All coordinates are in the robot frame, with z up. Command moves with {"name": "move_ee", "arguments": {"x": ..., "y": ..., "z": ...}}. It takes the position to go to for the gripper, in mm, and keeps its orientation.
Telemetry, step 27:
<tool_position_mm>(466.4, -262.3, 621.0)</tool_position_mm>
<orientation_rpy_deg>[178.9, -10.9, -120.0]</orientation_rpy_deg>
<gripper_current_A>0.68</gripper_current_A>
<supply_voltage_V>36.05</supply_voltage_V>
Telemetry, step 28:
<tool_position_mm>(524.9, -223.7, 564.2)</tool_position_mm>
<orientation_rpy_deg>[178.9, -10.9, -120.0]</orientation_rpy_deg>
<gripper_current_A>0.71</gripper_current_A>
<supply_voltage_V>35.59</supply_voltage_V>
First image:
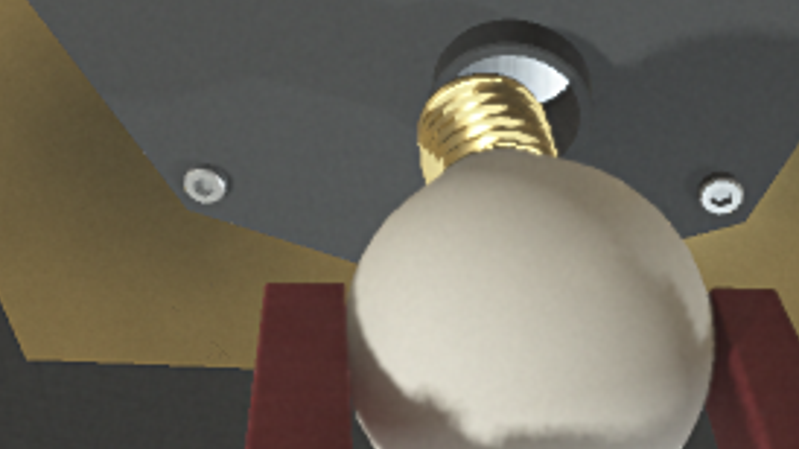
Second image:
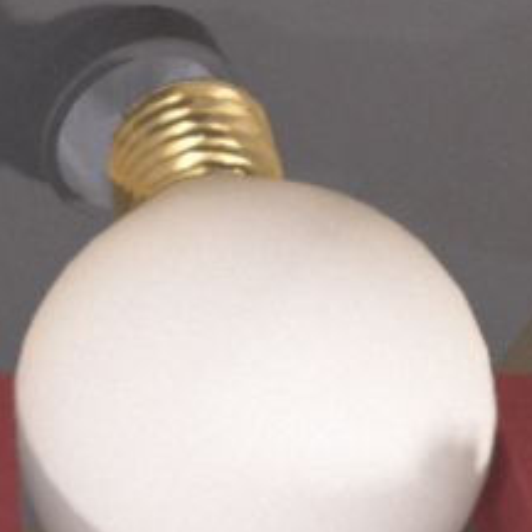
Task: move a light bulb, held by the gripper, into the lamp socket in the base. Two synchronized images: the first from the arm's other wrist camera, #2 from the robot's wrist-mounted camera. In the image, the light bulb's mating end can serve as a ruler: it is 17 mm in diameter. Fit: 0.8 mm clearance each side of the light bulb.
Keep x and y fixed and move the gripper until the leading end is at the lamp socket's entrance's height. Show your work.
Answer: Now at (524.9, -223.7, 564.2)
Move by (0.0, 0.0, -2.5)
x: 524.9 + 0.0 = 524.9
y: -223.7 + 0.0 = -223.7
z: 564.2 - 2.5 = 561.7
Final answer: {"name": "move_ee", "arguments": {"x": 524.9, "y": -223.7, "z": 561.7}}
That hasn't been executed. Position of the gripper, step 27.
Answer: (466.4, -262.3, 621.0)
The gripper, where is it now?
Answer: (524.9, -223.7, 564.2)
